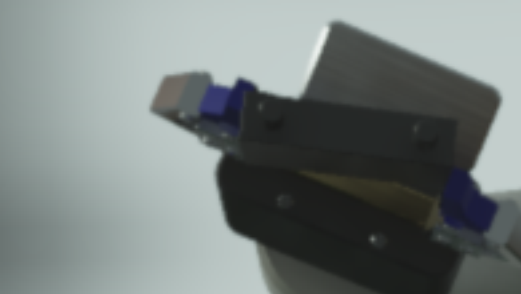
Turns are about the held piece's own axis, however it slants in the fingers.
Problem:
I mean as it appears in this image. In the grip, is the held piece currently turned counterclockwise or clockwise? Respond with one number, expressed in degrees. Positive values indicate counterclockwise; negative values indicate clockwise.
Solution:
+16.0
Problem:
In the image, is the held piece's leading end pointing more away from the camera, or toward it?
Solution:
toward
